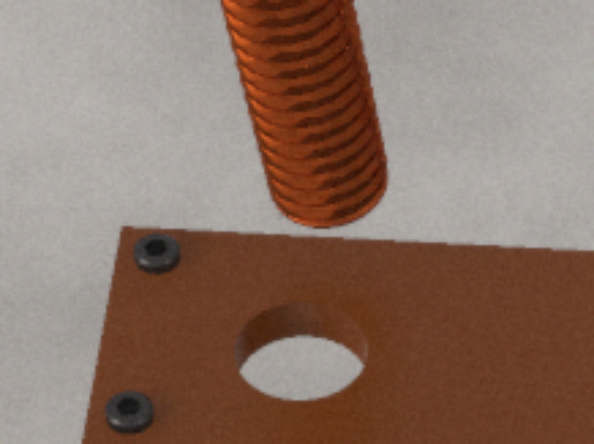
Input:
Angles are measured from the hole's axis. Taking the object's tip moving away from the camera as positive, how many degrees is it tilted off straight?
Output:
5°
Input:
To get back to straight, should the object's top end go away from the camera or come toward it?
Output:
Away
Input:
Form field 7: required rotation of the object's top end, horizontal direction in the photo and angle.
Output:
Right, 7°
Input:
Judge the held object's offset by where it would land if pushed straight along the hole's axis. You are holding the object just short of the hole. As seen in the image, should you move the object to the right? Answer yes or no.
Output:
No
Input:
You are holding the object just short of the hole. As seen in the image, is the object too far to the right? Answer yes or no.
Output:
Yes
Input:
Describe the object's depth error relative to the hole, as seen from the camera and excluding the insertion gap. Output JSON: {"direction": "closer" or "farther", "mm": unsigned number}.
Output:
{"direction": "farther", "mm": 17}
